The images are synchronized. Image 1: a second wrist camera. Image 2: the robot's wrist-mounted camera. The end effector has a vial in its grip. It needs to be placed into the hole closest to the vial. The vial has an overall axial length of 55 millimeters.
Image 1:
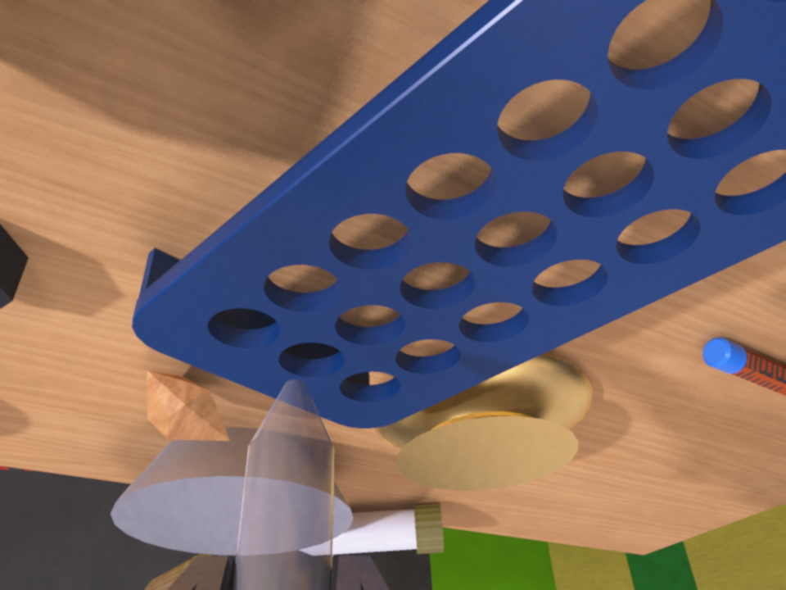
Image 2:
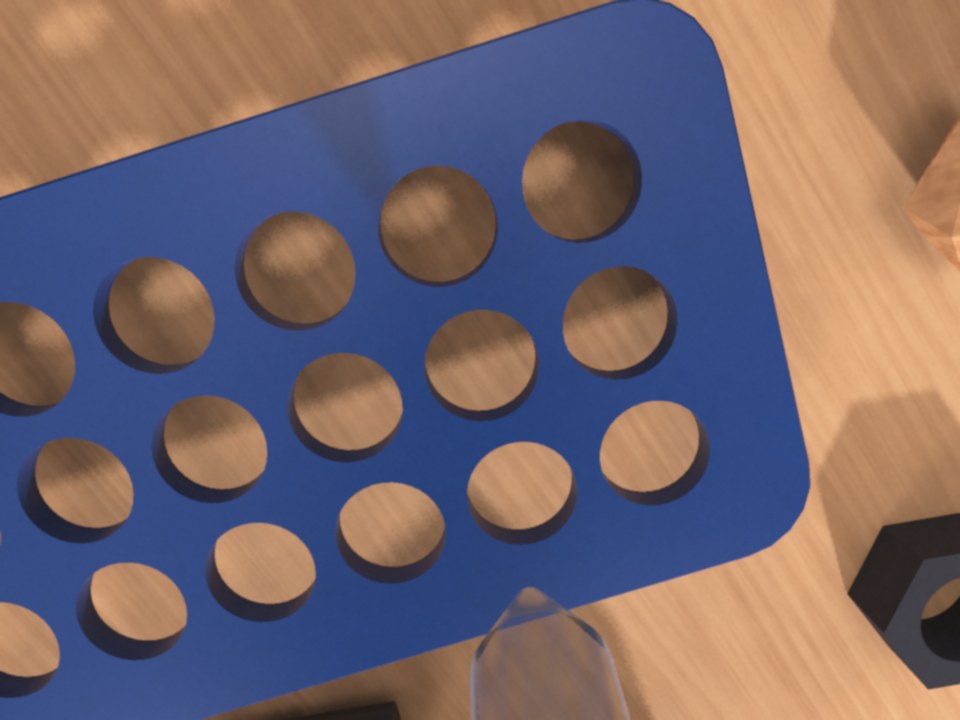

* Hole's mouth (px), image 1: (302, 289)
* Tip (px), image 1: (295, 384)
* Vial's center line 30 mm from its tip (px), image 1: (285, 549)
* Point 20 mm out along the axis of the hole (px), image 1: (299, 371)
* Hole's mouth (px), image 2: (522, 494)
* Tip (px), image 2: (530, 601)
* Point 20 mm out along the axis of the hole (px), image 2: (537, 558)
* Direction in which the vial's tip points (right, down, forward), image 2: [-0.03, -0.28, 0.96]
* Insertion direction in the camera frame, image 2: [-0.04, -0.24, 0.97]
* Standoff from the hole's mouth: 24.8 mm
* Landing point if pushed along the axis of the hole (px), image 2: (512, 512)
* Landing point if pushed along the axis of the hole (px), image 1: (300, 279)
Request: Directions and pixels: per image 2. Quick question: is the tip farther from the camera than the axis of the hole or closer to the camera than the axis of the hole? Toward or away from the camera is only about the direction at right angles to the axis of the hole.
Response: Farther
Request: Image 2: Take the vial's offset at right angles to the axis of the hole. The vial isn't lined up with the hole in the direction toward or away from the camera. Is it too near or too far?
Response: Too far
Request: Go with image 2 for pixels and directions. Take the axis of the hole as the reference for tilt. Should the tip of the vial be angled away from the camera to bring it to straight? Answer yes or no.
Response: yes
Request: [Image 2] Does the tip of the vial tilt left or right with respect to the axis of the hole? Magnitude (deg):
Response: Right, 1°
